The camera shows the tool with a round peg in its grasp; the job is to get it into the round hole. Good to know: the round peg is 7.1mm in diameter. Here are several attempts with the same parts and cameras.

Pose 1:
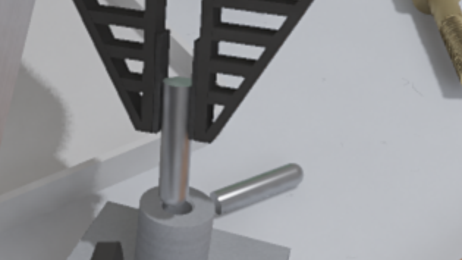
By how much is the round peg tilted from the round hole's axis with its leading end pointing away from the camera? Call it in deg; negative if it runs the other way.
-8

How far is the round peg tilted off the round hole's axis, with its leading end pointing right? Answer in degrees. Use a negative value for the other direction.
3

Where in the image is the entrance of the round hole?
x=177, y=204

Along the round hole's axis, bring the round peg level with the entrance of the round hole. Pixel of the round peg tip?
x=171, y=217

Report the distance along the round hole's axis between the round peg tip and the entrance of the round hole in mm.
3.5 mm

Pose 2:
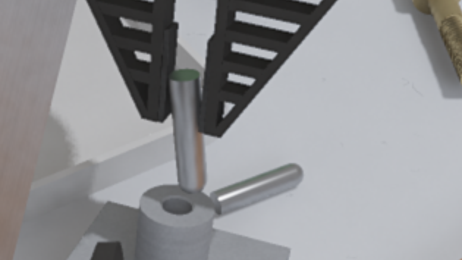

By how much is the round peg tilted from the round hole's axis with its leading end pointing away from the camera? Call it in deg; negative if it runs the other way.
-2

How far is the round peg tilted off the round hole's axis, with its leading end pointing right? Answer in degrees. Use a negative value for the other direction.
10

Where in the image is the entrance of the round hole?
x=177, y=204

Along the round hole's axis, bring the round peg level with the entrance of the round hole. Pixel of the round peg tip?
x=191, y=206

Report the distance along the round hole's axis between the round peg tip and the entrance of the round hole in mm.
4.3 mm

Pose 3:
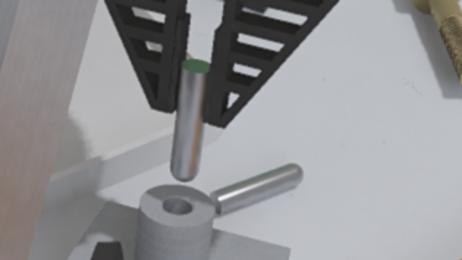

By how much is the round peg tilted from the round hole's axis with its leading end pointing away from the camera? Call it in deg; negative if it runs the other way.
0

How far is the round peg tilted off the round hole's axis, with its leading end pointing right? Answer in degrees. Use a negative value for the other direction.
0

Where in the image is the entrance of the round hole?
x=177, y=204

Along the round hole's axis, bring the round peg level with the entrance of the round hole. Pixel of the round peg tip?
x=180, y=200

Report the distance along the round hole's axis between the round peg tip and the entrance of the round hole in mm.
5.9 mm

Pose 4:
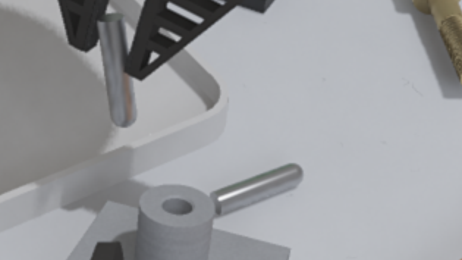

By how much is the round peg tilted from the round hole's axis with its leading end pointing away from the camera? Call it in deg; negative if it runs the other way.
-4

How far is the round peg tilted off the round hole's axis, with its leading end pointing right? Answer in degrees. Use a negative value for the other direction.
12

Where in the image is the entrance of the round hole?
x=177, y=204

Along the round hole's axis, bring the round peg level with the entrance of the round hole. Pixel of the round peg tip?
x=124, y=134

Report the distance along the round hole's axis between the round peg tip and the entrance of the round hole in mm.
2.3 mm

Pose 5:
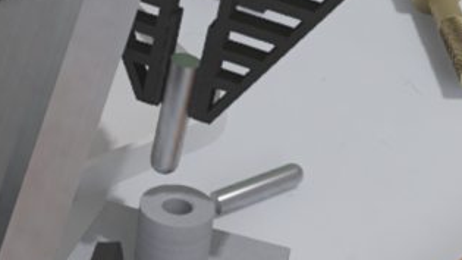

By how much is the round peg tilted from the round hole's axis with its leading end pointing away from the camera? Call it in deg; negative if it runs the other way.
1

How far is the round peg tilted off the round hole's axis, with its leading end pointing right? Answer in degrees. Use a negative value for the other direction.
-5

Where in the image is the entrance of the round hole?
x=177, y=204

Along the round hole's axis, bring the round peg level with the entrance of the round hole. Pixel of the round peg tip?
x=159, y=194

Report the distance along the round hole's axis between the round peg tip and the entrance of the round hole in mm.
6.5 mm

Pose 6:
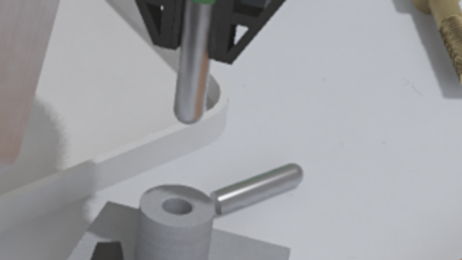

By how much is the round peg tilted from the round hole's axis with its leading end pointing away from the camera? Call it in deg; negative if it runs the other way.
0

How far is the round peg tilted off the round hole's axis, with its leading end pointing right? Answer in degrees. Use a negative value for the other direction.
0

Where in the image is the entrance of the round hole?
x=177, y=204

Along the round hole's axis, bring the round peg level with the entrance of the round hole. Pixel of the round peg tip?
x=177, y=204

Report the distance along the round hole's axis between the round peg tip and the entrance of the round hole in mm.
22.5 mm

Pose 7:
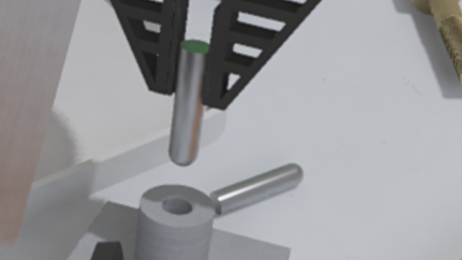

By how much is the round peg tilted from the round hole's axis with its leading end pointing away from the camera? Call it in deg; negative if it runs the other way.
0

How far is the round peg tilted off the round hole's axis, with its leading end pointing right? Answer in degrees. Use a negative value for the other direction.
0

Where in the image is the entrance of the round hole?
x=177, y=204

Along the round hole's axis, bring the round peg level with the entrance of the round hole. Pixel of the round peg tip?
x=177, y=204

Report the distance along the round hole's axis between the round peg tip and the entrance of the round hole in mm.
11.4 mm

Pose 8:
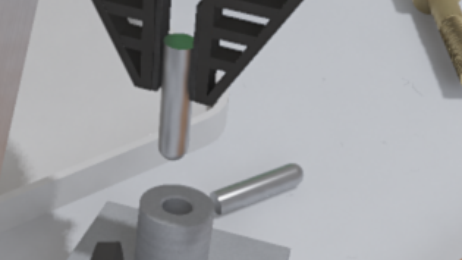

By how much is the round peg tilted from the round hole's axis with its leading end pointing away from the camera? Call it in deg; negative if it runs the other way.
5

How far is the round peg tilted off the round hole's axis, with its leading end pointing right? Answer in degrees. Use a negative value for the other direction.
2

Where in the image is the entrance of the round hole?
x=177, y=204

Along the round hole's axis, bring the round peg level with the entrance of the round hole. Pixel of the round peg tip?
x=166, y=211

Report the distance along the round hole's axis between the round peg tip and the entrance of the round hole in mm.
15.0 mm
